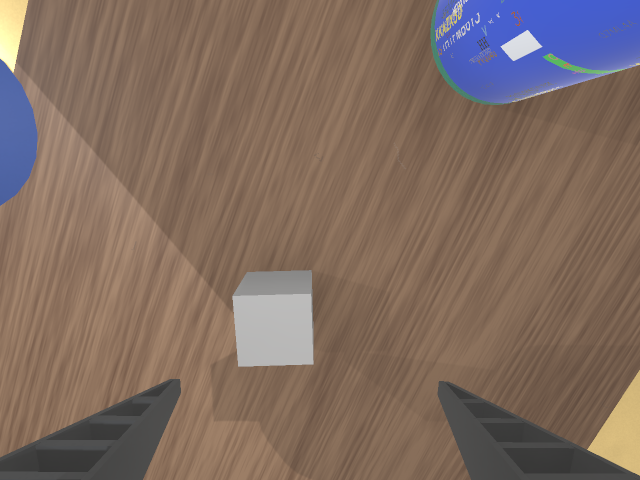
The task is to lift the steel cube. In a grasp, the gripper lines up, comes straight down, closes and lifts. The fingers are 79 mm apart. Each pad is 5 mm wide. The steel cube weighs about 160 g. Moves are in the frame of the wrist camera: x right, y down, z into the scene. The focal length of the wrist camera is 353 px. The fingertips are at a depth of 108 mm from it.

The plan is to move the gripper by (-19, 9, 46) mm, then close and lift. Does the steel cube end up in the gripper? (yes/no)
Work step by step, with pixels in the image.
Open fingertips: (178, 363) and (360, 365)
Their height above the table: 4 mm
Way in: clear.
Between the pads: nothing. They close 11 mm to the side of it.
Answer: no
